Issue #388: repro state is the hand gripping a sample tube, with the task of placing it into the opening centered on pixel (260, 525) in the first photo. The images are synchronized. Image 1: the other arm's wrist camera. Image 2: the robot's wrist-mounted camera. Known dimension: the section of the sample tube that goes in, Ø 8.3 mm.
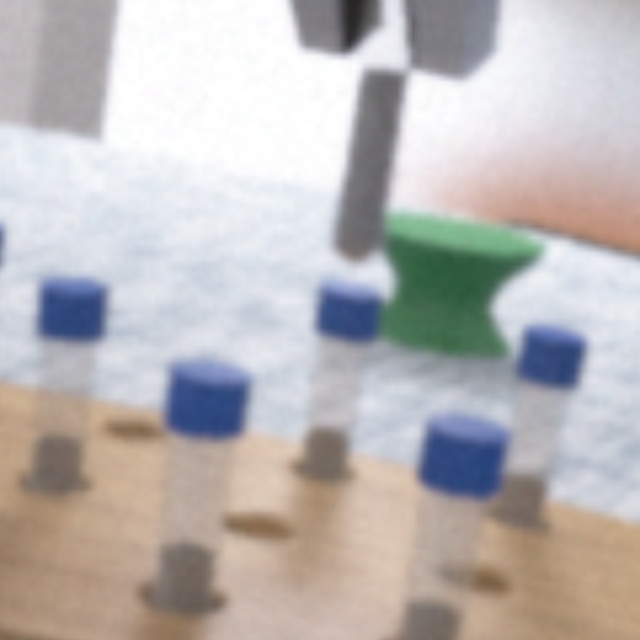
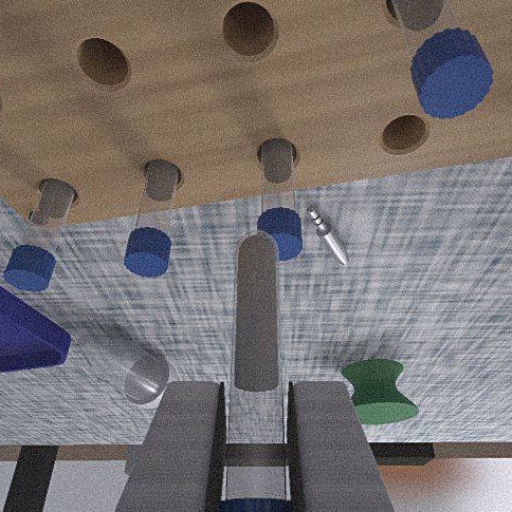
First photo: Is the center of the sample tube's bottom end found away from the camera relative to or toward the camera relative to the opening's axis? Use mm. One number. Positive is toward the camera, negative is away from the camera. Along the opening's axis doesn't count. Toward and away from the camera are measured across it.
-19

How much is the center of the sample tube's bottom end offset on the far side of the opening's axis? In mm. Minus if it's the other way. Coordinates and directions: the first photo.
19

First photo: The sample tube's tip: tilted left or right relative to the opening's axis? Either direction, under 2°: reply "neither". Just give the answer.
neither

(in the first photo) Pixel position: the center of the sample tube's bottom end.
(352, 266)

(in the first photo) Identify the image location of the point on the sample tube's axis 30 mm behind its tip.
(385, 71)

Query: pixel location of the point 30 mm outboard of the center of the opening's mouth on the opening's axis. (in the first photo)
(289, 327)

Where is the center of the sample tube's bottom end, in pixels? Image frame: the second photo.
(256, 235)

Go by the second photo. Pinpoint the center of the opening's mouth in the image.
(248, 32)

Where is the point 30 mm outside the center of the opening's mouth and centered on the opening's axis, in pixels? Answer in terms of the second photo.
(245, 126)

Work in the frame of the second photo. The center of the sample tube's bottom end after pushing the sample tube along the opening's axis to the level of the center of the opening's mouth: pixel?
(257, 119)

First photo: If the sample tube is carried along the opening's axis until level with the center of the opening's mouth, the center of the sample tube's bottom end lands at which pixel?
(316, 492)
